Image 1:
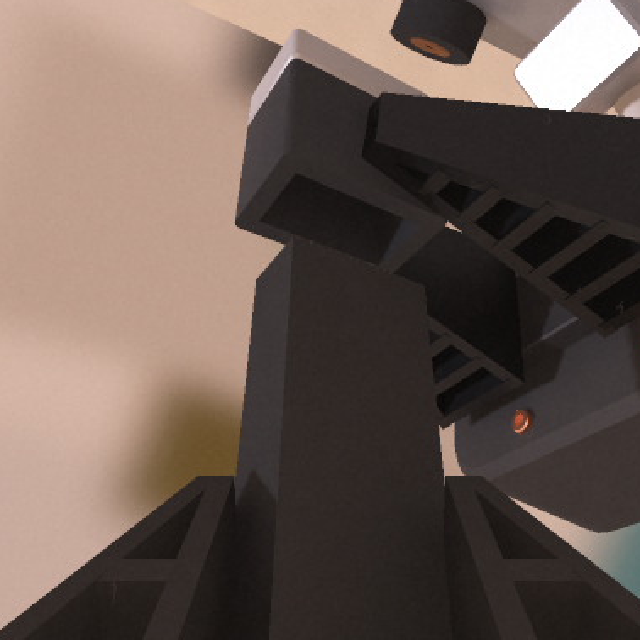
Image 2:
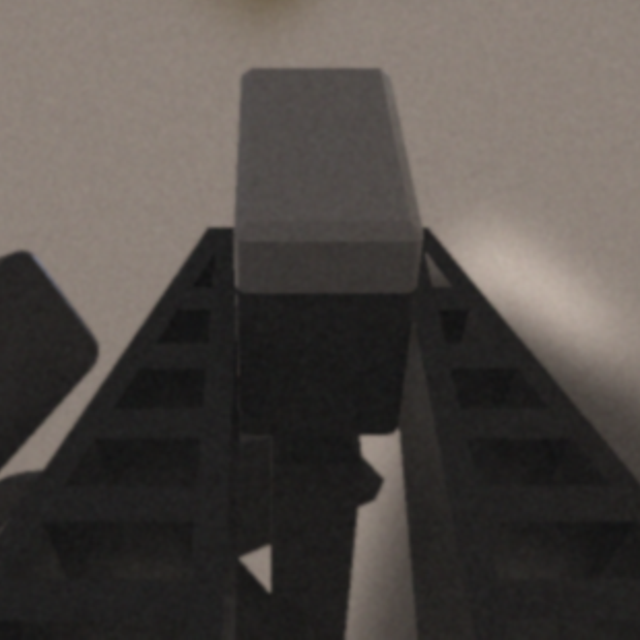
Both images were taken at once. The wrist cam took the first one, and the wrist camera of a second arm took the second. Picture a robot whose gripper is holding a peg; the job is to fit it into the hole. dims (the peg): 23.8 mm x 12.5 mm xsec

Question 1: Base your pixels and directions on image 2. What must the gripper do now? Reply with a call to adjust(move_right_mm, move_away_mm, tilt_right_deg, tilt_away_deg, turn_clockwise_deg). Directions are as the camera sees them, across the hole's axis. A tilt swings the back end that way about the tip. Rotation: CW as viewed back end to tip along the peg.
adjust(-0.3, 0.0, 0, 0, 0)

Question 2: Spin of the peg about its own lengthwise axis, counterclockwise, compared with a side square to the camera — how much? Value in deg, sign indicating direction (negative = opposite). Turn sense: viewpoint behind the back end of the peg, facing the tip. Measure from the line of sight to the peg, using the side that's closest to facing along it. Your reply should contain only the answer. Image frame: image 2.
-5

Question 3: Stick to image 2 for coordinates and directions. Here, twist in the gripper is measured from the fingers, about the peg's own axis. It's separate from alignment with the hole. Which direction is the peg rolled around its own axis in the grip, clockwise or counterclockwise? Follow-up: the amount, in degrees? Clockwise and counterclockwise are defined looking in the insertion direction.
31° clockwise
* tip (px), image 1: (340, 276)
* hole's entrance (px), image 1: (340, 223)
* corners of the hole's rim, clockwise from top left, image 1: (295, 172), (422, 225), (378, 266), (258, 221)
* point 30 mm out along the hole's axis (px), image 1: (341, 382)
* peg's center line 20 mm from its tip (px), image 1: (340, 390)
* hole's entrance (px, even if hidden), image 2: (313, 331)
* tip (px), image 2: (313, 381)
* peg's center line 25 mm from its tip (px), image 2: (309, 478)
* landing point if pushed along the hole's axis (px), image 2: (315, 331)
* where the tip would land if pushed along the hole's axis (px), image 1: (340, 224)
